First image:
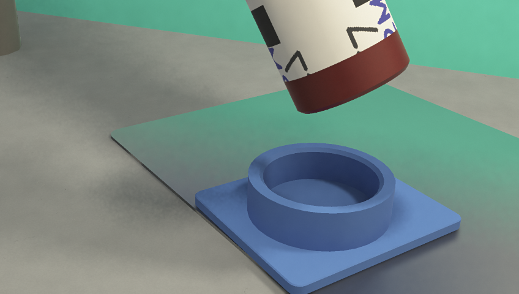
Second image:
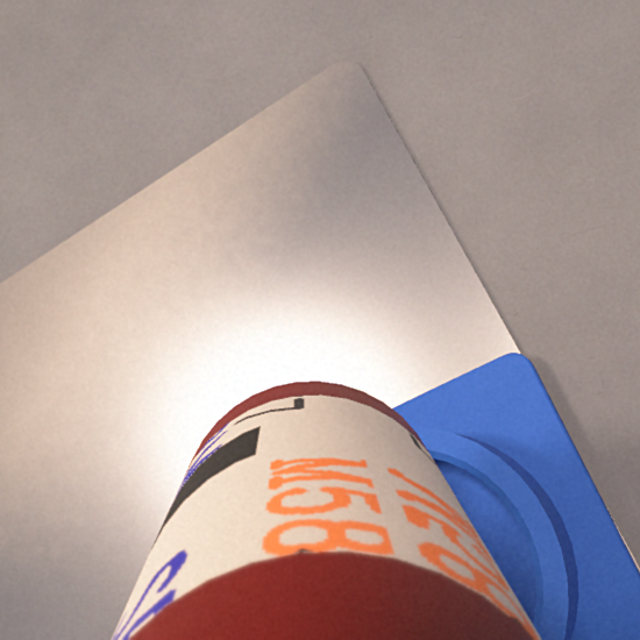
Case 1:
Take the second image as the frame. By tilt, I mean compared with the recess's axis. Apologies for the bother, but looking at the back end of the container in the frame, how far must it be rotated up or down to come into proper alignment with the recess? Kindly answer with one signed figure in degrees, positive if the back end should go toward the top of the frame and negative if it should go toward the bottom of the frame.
+22.2°
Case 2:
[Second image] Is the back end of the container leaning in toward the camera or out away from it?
toward
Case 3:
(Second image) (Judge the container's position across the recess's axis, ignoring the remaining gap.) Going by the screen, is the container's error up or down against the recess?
The error is up on the screen.
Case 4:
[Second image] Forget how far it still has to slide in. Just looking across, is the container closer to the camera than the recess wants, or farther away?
farther away
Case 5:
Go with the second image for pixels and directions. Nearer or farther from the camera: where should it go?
nearer
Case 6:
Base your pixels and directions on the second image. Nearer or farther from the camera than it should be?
farther
